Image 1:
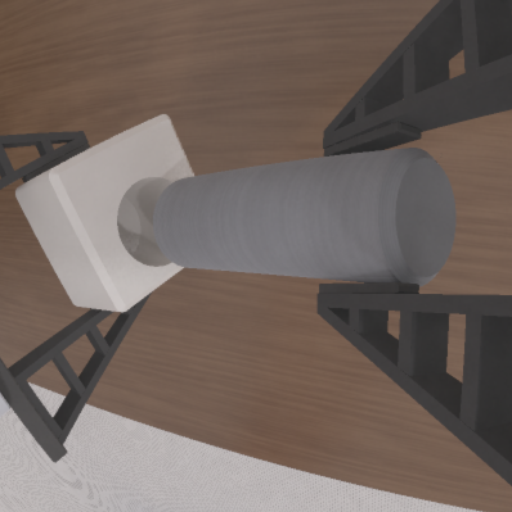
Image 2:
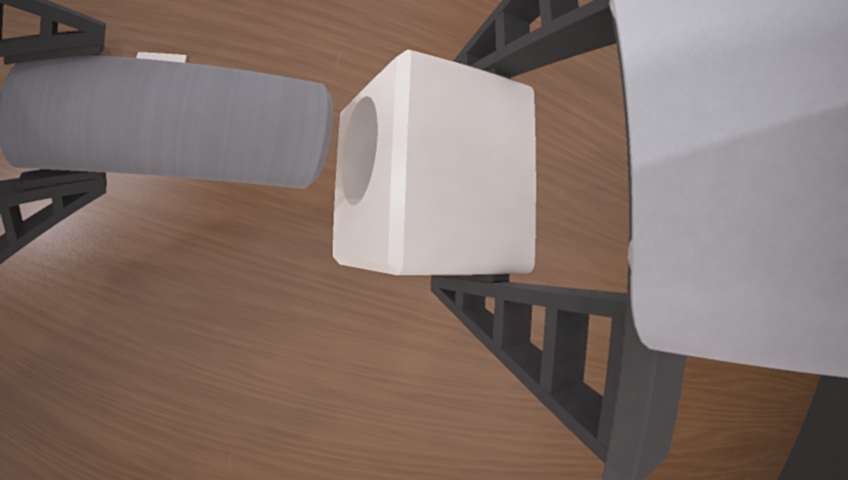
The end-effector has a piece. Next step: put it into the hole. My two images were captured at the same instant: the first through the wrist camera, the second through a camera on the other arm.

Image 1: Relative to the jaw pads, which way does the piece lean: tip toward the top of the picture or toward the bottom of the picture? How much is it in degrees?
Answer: 4 degrees up
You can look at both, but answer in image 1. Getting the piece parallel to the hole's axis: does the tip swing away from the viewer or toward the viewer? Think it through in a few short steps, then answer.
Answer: Tip at (188, 222)
50 mm back along its center line: (323, 218)
If it were straight, that would be at (329, 207)
The difference has a component of 6.6 px toward the viewer
At about 3.07 px/mm, that's 6.6 / 3.07 = 2.1 mm
Its rear end leans asin(2.1 / 50) = 2° that way, so its tip points away from the viewer
Final answer: toward
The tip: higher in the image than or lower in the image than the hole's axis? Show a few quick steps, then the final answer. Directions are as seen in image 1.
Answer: Tip at (188, 222), hole at (156, 221)
Gap along the axis ≈ 8.7 mm
Pushed straight in, it lands at (171, 225)
Its miss has a component of 5.5 px toward the bottom of the picture
Scale that way ≈ 3.46 px/mm
Offset = 5.5 / 3.46 = 1.6 mm
Final answer: lower
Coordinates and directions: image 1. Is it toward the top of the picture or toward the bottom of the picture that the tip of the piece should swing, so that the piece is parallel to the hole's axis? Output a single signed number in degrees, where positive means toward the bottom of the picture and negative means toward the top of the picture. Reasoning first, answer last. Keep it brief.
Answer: Tip at (188, 222)
50 mm back along its center line: (323, 218)
If it were straight, that would be at (329, 207)
The difference has a component of 10.1 px toward the bottom of the picture
At about 4.81 px/mm, that's 10.1 / 4.81 = 2.1 mm
Its rear end leans asin(2.1 / 50) = 2° that way, so its tip points toward the top of the picture
Final answer: 2
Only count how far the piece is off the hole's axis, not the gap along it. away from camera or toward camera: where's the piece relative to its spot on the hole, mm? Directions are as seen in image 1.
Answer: away from camera, 4.8 mm
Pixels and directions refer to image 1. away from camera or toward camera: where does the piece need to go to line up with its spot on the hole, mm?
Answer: toward camera, 4.8 mm
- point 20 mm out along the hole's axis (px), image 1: (198, 215)
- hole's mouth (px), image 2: (357, 150)
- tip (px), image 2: (318, 137)
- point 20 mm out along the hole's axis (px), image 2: (271, 141)
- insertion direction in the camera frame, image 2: [0.88, 0.03, 0.48]
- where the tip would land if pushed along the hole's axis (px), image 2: (353, 141)
